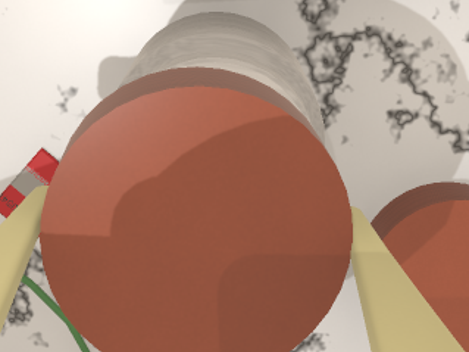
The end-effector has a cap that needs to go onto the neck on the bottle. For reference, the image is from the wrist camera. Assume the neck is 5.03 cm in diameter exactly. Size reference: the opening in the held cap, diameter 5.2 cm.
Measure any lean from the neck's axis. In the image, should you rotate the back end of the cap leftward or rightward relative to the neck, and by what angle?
Leftward, 3°

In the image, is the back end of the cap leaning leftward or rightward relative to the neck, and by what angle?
Rightward, 3°

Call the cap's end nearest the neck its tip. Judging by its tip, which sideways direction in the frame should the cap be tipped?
Right

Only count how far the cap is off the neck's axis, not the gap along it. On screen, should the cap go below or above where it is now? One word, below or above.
below

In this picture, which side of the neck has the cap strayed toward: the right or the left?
It has strayed toward the left.
